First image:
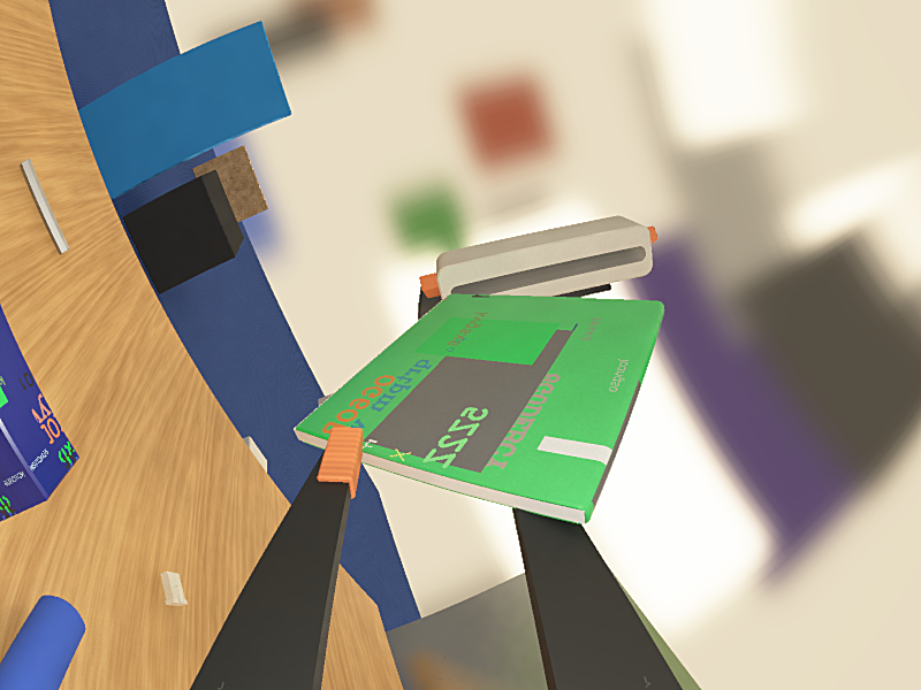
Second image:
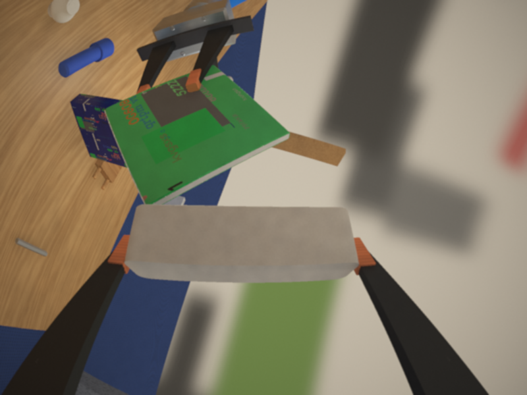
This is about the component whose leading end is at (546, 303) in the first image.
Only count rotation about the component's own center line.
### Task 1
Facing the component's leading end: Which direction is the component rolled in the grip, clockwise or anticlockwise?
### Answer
clockwise

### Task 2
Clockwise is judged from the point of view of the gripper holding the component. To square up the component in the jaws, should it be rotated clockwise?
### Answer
yes

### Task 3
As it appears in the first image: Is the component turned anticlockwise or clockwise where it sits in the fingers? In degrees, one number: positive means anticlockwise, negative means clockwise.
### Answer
18
